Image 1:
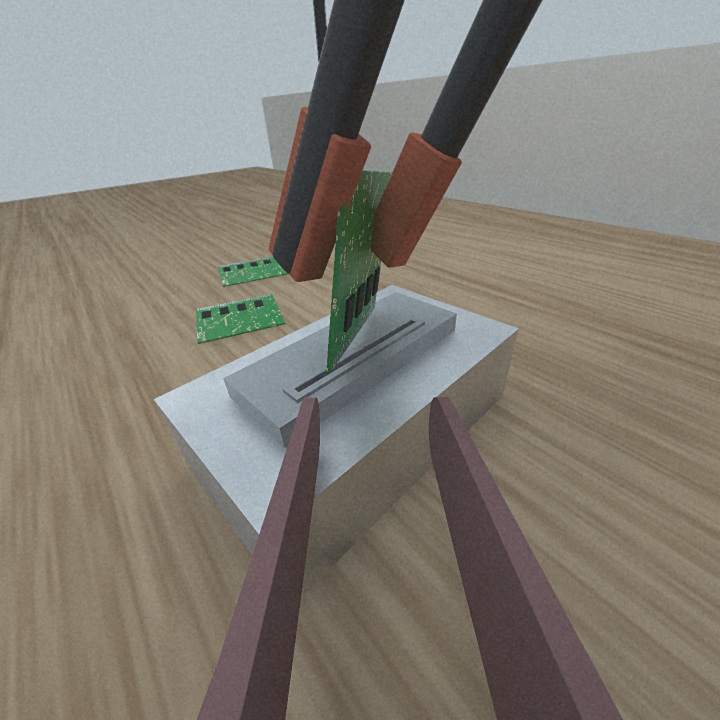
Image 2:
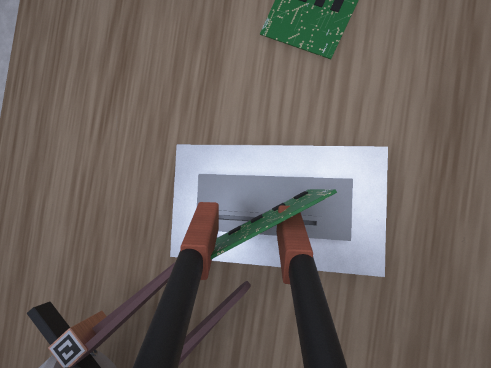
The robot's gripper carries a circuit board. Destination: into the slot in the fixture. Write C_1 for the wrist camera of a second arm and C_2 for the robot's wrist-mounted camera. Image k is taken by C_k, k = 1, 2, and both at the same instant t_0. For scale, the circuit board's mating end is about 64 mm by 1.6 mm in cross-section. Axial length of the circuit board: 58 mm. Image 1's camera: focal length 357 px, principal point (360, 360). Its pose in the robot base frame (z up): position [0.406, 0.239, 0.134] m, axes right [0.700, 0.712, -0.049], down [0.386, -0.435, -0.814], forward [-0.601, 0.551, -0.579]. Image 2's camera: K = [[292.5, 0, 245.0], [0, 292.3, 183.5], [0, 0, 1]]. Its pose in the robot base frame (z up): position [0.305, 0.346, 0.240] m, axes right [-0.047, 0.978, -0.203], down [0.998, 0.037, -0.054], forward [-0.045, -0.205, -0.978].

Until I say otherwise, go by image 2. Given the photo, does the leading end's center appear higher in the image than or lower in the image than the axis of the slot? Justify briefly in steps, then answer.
Leading end at (262, 214), slot at (264, 220)
Gap along the axis ≈ 6.5 mm
Pushed straight in, it lands at (264, 214)
Its miss has a component of 5.6 px toward the top of the picture
Scale that way ≈ 1.57 px/mm
Offset = 5.6 / 1.57 = 3.6 mm
So: Higher
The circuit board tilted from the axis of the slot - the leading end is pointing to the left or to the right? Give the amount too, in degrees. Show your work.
Leading end at (262, 214)
50 mm back along its center line: (267, 224)
If it were straight, that would be at (246, 220)
The difference has a component of 21.0 px to the right
At about 2.21 px/mm, that's 21.0 / 2.21 = 9.5 mm
Its tail end leans asin(9.5 / 50) = 11° that way, so its leading end points to the left
So: Left, 11 degrees
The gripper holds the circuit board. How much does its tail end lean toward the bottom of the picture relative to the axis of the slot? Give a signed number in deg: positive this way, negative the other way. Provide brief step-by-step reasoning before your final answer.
Leading end at (262, 214)
50 mm back along its center line: (267, 224)
If it were straight, that would be at (246, 220)
The difference has a component of 4.0 px toward the bottom of the picture
At about 2.25 px/mm, that's 4.0 / 2.25 = 1.8 mm
Its tail end leans asin(1.8 / 50) = 2° that way, so its leading end points toward the top of the picture
So: 2
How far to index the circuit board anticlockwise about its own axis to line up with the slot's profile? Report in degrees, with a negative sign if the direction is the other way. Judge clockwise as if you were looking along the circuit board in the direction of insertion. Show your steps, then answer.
Across its leading end, its midline runs from (218, 238) to (306, 191)
Matched to the slot, that would run from (212, 212) to (312, 217)
So it's rolled about 31° anticlockwise
So: -31
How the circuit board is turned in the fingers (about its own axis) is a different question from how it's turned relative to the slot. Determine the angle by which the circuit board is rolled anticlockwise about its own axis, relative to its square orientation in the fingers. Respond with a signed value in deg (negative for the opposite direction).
31
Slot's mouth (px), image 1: (362, 351)
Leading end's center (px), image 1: (355, 334)
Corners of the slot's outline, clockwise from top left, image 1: (294, 388), (410, 319), (415, 321), (299, 391)
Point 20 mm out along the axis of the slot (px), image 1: (359, 306)
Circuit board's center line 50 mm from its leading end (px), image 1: (370, 196)
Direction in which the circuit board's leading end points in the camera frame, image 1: [-0.11, 0.87, 0.48]
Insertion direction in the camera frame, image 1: [0.05, 0.81, 0.58]
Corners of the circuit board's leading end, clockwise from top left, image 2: (217, 237), (306, 190), (307, 192), (219, 239)
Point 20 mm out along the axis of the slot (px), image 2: (259, 222)
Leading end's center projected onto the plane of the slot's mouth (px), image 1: (356, 347)
